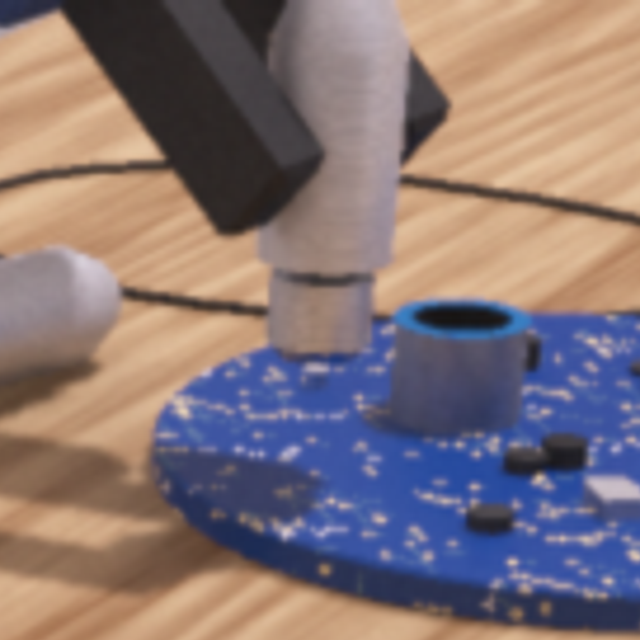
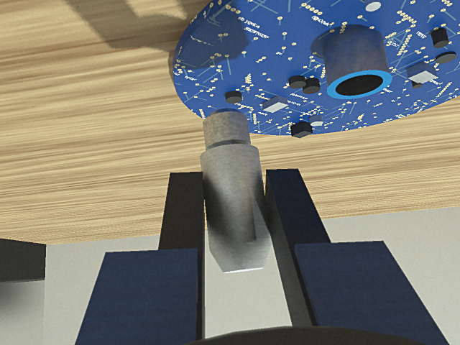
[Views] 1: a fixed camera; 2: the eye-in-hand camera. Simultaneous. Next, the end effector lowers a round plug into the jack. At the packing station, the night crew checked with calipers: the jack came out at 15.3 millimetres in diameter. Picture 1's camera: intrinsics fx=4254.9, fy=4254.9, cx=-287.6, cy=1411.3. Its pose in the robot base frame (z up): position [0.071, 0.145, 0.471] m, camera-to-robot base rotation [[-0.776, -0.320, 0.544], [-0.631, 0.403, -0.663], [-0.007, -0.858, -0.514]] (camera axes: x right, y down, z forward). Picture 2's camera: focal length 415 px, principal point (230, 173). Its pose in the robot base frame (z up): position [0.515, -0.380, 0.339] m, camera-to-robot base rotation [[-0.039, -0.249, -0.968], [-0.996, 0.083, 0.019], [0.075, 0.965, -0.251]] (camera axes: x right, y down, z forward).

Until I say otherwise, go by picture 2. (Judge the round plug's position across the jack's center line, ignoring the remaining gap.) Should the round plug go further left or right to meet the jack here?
right
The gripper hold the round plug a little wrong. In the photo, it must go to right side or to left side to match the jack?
Right side
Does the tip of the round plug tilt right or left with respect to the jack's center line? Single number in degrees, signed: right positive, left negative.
-3
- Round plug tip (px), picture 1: (316, 356)
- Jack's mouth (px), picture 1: (462, 318)
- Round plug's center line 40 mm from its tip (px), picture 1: (337, 70)
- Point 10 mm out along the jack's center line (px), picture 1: (467, 252)
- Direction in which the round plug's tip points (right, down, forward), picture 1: [-0.01, 0.88, 0.47]
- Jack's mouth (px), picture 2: (358, 85)
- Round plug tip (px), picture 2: (224, 115)
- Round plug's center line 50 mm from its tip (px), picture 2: (243, 266)
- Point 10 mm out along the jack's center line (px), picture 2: (363, 113)
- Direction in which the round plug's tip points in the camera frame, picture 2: [-0.12, -0.96, 0.27]
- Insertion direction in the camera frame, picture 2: [-0.08, -0.96, 0.25]
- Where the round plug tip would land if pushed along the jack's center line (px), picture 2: (223, 100)
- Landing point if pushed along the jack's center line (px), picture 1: (314, 393)
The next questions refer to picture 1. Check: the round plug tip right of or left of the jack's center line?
Left
